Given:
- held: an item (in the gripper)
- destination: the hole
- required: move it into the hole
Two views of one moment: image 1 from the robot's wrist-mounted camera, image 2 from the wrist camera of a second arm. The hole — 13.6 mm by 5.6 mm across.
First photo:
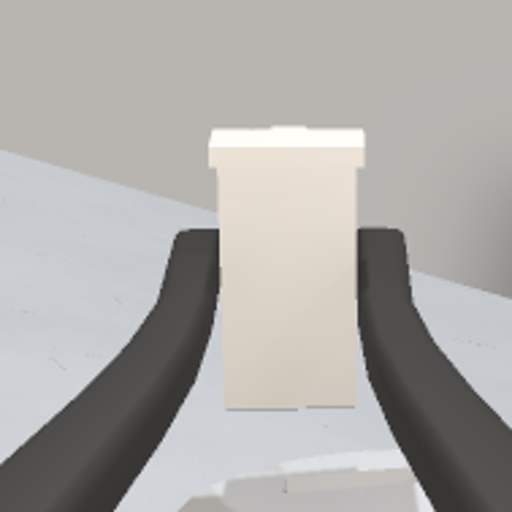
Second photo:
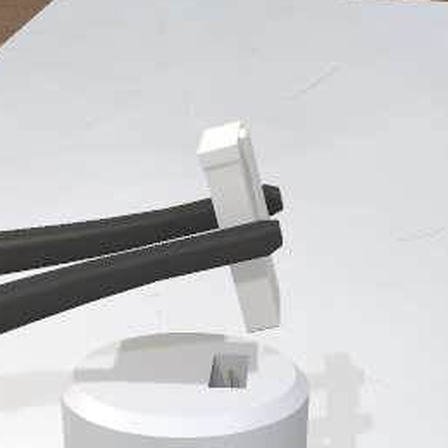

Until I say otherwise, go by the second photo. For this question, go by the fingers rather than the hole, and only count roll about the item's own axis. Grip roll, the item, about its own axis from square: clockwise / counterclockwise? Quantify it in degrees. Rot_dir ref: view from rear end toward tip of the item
0.0 degrees
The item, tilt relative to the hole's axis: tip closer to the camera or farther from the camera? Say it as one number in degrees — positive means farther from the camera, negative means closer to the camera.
3.7
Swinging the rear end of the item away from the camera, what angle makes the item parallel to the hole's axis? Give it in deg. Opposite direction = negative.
3.7
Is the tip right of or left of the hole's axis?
right
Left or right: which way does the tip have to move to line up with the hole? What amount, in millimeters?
left, 5.2 mm
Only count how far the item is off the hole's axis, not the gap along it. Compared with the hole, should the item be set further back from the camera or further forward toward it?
Further forward
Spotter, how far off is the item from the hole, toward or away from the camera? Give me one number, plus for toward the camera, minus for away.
-5.6 mm
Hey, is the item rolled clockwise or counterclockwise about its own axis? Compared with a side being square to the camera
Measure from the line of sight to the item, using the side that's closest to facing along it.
clockwise
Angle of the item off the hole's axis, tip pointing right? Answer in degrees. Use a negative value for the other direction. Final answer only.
14.9
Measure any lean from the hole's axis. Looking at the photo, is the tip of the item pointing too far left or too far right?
It's pointing too far right.
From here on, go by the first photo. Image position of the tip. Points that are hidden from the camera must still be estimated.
(290, 398)
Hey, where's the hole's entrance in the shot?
(353, 479)
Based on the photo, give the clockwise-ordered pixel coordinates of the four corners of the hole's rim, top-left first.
(285, 477), (421, 466), (424, 482), (283, 493)
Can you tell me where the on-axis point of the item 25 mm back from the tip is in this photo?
(287, 162)
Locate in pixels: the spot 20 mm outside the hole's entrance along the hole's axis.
(338, 276)
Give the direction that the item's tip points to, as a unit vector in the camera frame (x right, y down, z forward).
[-0.01, 0.95, 0.32]
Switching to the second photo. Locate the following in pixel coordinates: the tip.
(264, 313)
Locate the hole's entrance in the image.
(229, 370)
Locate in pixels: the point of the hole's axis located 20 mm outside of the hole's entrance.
(231, 240)
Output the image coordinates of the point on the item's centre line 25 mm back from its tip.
(224, 153)
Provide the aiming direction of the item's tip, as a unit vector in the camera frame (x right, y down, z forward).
[0.25, 0.84, 0.49]
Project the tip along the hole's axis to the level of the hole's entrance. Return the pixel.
(263, 357)
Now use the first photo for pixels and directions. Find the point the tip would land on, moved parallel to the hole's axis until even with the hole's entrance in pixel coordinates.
(296, 470)
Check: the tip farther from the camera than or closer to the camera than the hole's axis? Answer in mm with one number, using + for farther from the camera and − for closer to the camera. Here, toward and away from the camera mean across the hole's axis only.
5.2
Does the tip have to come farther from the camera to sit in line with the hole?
no
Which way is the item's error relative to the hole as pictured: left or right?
Left
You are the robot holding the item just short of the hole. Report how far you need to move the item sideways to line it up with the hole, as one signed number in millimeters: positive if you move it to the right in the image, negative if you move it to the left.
+5.6 mm
